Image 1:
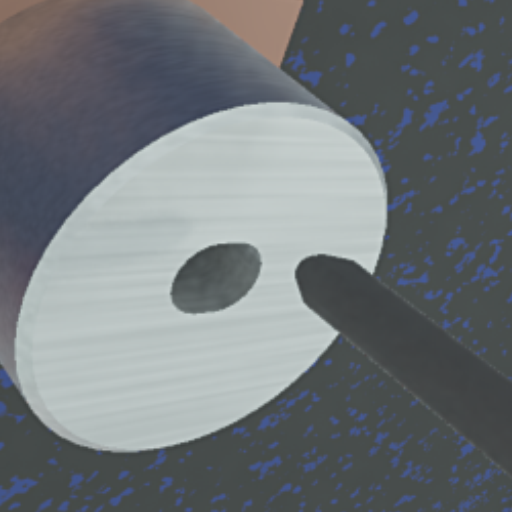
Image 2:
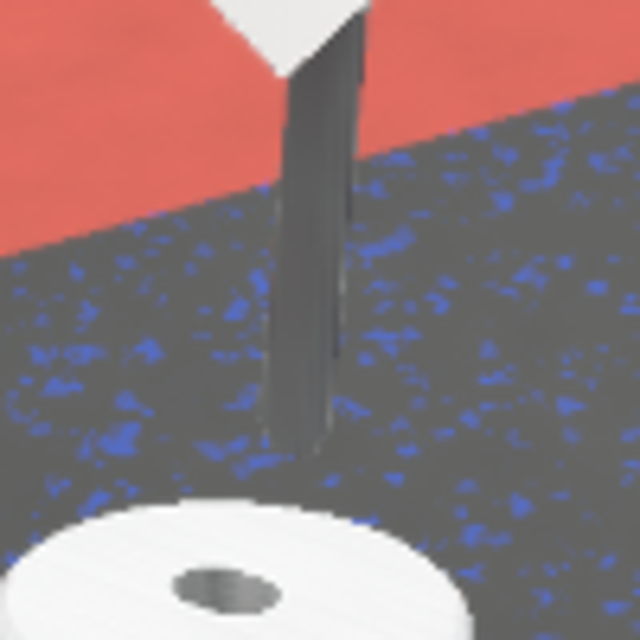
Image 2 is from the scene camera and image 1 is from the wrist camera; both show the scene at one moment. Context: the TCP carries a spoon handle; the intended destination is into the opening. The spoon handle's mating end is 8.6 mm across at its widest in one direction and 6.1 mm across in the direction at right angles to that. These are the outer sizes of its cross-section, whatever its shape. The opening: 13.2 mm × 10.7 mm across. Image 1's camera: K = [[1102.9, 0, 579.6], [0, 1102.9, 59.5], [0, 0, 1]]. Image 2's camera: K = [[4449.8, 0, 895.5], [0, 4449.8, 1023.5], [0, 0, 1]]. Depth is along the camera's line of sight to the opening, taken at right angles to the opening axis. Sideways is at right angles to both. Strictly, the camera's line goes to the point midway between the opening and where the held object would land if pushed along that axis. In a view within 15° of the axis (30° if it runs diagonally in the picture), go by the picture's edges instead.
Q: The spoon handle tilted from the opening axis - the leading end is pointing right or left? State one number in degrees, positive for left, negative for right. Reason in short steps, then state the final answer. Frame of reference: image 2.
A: Leading end at [292, 451]
30 mm back along its center line: [314, 202]
If it were straight, that would be at [300, 205]
The difference has a component of 13.7 px right
At about 9.09 px/mm, that's 13.7 / 9.09 = 1.5 mm
Its rear end leans asin(1.5 / 30) = 3° that way, so its leading end points left
Final answer: 3
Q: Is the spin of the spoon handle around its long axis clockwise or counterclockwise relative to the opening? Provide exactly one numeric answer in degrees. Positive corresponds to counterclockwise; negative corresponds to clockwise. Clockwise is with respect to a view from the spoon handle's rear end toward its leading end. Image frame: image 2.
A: 6
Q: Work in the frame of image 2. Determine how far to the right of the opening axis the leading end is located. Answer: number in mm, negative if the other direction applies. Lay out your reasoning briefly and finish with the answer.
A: Leading end at [292, 451], opening at [225, 590]
Gap along the axis ≈ 14.4 mm
Pushed straight in, it lands at [288, 563]
Its miss has a component of 61.9 px right
Scale that way ≈ 8.76 px/mm
Offset = 61.9 / 8.76 = 7.1 mm
Final answer: 7.1
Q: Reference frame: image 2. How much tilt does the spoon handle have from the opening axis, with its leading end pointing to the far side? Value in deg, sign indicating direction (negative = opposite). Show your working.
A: If it were straight, the spoon handle would be seen about 65° from end-on
It's seen about 67° from end-on
Its rear end leans 67 - 65 = 2° to the far side, so its leading end points to the near side
Final answer: -2
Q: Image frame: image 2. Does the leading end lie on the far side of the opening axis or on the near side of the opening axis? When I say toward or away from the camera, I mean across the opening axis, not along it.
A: Far side
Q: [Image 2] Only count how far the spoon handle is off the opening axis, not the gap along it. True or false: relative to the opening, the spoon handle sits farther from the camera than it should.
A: True
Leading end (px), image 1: [312, 267]
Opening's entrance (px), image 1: [217, 278]
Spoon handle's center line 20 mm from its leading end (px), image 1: [415, 350]
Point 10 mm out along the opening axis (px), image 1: [257, 320]
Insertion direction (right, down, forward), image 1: [-0.70, -0.42, 0.58]
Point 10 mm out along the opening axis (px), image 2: [227, 512]
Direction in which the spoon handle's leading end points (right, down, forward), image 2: [-0.15, 0.86, 0.49]
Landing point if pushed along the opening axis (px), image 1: [251, 210]
